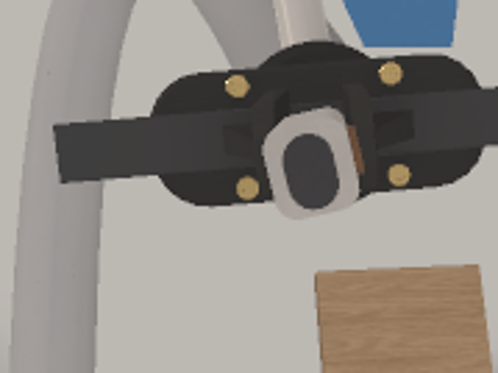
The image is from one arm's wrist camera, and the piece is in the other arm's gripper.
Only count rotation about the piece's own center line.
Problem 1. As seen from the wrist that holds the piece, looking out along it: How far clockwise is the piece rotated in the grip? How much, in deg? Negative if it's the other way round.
8.3
